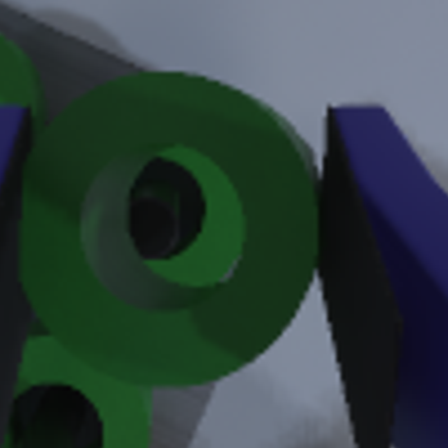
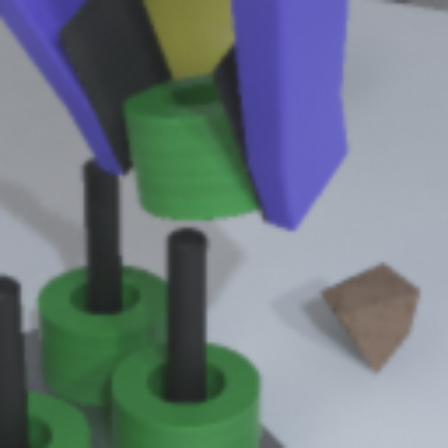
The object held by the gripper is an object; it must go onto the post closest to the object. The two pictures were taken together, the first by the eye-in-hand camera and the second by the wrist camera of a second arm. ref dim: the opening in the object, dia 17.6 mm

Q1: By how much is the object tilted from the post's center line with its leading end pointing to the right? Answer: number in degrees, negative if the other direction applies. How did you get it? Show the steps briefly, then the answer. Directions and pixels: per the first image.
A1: Leading end at (194, 214)
20 mm back along its center line: (162, 226)
If it were straight, that would be at (197, 229)
The difference has a component of 35.4 px to the left
At about 9.47 px/mm, that's 35.4 / 9.47 = 3.7 mm
Its back end leans asin(3.7 / 20) = 11° that way, so its leading end points to the right
=> 11
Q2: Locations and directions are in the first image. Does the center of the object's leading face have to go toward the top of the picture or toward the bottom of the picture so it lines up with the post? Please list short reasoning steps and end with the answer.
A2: Leading end at (194, 214), post at (147, 228)
Gap along the axis ≈ 10.9 mm
Pushed straight on, it lands at (193, 207)
Its miss has a component of 20.9 px toward the top of the picture
Scale that way ≈ 7.46 px/mm
Offset = 20.9 / 7.46 = 2.8 mm
=> Down
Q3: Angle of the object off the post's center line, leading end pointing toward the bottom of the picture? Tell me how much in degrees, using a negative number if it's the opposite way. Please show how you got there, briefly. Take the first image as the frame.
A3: Leading end at (194, 214)
20 mm back along its center line: (162, 226)
If it were straight, that would be at (197, 229)
The difference has a component of 2.6 px toward the top of the picture
At about 9.58 px/mm, that's 2.6 / 9.58 = 0.3 mm
Its back end leans asin(0.3 / 20) = 1° that way, so its leading end points toward the bottom of the picture
=> 1
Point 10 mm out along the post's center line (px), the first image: (145, 236)
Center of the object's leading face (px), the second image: (219, 191)
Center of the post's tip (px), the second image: (186, 235)
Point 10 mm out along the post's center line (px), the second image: (186, 192)
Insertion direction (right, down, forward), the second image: [-0.01, 0.91, 0.41]
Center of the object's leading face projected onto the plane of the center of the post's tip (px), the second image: (218, 239)
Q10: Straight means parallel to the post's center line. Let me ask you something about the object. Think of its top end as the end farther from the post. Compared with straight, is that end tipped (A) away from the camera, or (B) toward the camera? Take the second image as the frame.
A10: A
